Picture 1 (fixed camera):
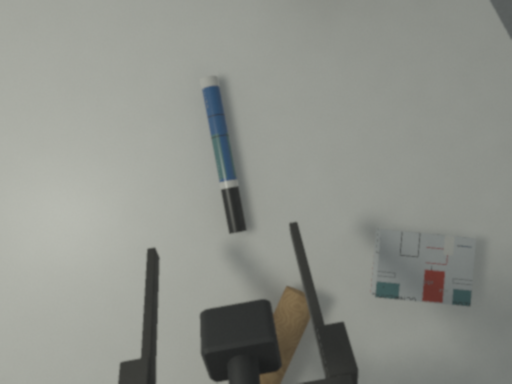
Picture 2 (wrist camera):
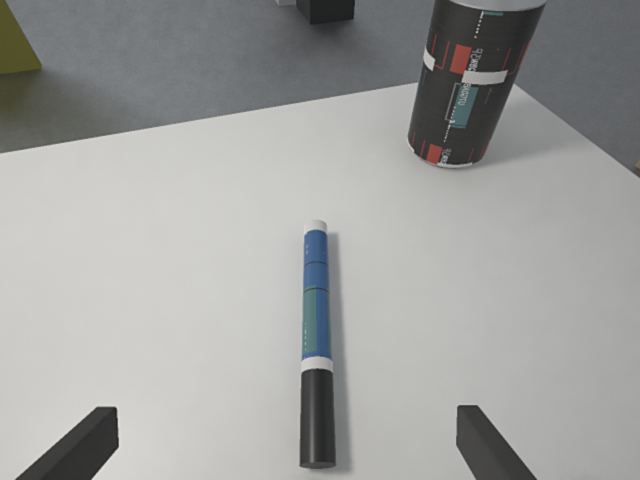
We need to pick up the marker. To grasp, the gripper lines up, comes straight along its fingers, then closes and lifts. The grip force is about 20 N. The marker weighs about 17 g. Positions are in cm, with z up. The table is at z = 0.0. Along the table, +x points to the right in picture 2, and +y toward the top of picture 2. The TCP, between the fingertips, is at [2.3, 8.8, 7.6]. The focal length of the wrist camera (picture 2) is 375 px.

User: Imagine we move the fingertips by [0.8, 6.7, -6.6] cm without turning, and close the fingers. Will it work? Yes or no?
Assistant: Yes
